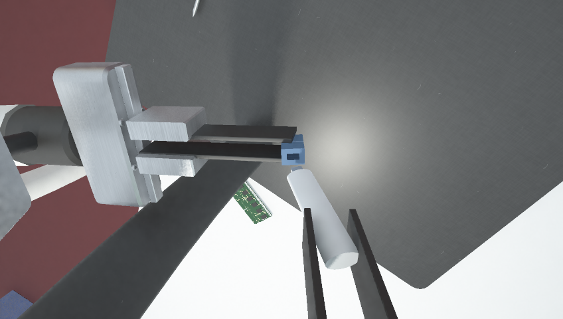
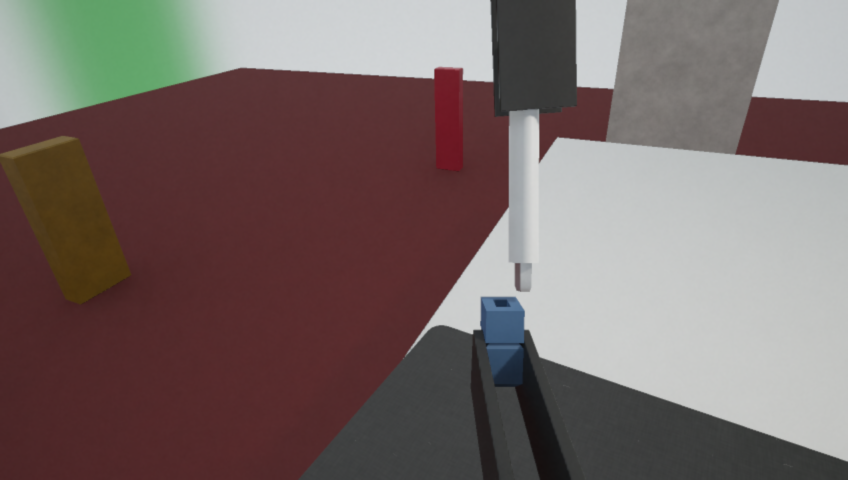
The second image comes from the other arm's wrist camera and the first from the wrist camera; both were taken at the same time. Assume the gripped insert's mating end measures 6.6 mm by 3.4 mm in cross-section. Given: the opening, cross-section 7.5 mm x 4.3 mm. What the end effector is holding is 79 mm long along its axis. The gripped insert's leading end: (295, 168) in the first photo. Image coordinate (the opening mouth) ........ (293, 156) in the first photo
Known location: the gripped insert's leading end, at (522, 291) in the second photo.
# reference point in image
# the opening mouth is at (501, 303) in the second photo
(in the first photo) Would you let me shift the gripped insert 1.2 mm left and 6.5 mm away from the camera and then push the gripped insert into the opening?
Not yet. That move goes the wrong way. Tilt the gripped insert's tail end 12° left, pivoting on its tip. Roll it 4° clockwise, as seen from its tail end. Move the gripped insert 1.2 mm left and 6.5 mm toward the camera. Then slide it straight in.

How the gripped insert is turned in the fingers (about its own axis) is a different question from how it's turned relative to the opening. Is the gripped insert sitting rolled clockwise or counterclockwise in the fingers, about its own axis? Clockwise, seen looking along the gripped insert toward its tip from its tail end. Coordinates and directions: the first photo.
counterclockwise

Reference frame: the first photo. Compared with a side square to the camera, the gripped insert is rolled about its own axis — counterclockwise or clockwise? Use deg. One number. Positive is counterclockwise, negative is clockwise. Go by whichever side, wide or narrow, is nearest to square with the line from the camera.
-18

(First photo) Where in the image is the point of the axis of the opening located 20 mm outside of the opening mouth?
(294, 172)

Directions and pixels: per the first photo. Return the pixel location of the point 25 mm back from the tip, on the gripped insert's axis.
(306, 190)

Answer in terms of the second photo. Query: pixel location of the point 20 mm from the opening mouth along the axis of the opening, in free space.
(503, 237)

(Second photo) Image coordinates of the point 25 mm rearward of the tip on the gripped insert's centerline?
(523, 208)

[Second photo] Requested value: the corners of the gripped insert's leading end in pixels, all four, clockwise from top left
(516, 290), (524, 290), (529, 292), (520, 292)

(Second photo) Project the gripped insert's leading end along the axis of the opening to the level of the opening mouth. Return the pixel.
(522, 301)

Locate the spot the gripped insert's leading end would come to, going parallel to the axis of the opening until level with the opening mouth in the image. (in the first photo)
(295, 166)

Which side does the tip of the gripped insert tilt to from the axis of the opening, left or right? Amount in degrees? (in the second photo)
right, 1°
